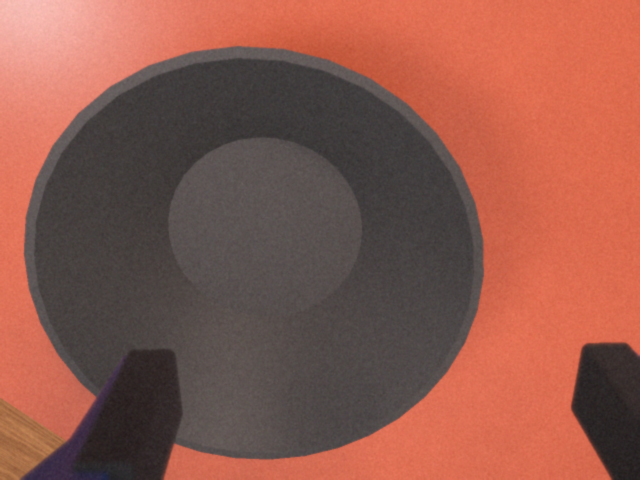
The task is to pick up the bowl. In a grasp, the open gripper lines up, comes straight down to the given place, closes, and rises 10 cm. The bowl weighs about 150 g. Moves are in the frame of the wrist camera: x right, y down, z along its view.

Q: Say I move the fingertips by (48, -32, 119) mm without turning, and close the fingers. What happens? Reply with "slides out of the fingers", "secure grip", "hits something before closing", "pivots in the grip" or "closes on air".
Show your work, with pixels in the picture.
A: Open fingertips: (383, 220) and (574, 217)
Their height above the table: 32 mm
Way in: clear.
The fingers overlap it by 18 mm from their tips.
Width at the pads: 19 mm
Once gripped, the pads press on it about 20° from head-on.
Weight: about 150 g
Center of mass: (262, 249), 73 mm horizontally from the middle of where it's gripped
That's more twist than the pads can resist.
Answer: pivots in the grip

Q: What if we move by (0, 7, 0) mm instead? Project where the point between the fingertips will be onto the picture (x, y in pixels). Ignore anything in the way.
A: (377, 419)

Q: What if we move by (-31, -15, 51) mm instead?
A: (240, 276)

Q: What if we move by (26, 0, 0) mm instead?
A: (526, 380)

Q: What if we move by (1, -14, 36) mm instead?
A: (366, 288)

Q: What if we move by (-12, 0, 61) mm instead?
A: (311, 330)
